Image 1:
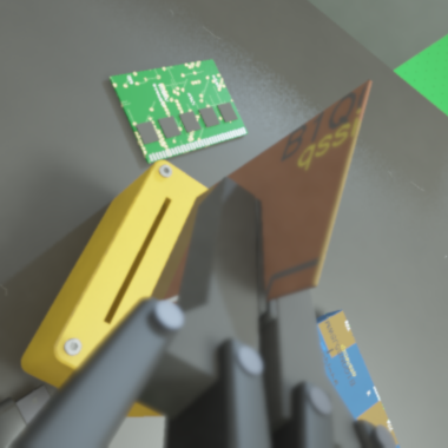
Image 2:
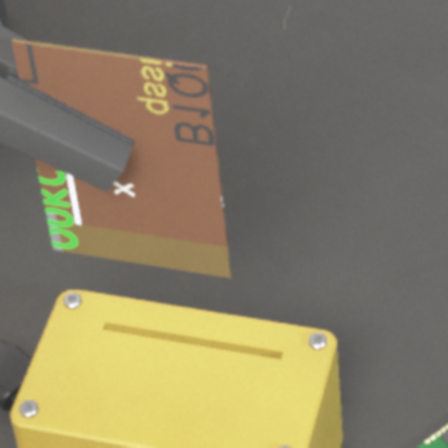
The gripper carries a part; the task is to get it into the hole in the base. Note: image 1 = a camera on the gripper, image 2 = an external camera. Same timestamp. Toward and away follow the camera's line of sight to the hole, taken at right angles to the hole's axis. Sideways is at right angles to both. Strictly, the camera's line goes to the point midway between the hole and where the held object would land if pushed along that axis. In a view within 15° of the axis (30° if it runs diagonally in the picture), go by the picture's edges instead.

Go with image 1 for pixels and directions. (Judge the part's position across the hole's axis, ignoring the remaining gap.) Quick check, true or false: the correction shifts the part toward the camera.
False
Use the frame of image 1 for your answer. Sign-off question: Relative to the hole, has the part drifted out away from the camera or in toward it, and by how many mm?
In toward the camera, 10.2 mm
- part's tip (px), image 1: (166, 263)
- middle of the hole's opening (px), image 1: (140, 255)
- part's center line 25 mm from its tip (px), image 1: (203, 244)
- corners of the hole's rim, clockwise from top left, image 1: (166, 196), (172, 200), (110, 325), (102, 321)
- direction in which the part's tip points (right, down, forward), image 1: [-0.54, 0.36, 0.76]
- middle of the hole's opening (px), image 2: (192, 340)
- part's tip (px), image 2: (141, 262)
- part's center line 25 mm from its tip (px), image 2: (132, 206)
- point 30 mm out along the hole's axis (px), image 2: (183, 277)
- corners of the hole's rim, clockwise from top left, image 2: (105, 322), (283, 351), (281, 359), (102, 329)
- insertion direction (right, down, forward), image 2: [0.06, 0.75, 0.66]
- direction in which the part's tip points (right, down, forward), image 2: [0.06, 0.75, 0.66]
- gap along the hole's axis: 33.8 mm
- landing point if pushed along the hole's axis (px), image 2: (153, 335)
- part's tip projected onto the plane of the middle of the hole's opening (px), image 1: (126, 284)
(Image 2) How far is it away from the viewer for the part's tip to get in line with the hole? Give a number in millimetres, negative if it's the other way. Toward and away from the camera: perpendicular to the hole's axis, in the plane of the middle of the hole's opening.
-4.5
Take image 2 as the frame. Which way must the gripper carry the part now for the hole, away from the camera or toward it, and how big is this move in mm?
Toward the camera, 4.5 mm.
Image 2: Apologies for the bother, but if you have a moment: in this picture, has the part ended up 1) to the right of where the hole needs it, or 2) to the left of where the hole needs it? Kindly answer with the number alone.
2
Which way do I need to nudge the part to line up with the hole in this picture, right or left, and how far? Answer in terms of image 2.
Right, 11.4 mm
